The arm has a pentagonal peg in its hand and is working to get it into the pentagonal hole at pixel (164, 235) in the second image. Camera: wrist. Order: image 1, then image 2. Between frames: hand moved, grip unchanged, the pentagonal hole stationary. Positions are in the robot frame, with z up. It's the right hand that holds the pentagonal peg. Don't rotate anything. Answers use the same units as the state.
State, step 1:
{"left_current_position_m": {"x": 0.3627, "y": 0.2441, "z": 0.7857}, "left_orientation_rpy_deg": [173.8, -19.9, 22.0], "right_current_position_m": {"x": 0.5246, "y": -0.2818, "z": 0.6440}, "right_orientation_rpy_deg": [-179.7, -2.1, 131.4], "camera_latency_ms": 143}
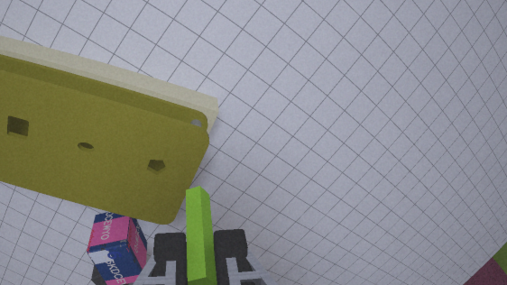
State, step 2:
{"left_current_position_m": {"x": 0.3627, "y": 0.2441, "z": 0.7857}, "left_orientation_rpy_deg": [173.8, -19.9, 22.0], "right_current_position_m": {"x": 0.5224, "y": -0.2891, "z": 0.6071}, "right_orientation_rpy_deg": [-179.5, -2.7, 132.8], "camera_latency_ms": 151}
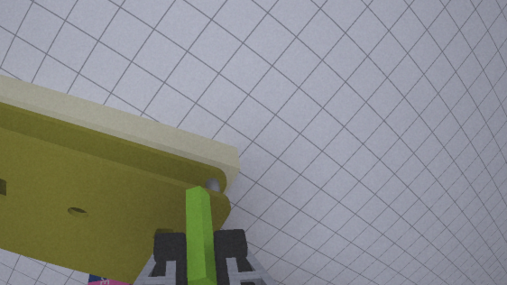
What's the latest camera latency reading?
151 ms

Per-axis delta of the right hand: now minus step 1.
{"x": -0.0022, "y": -0.0073, "z": -0.0369}

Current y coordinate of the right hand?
-0.2891
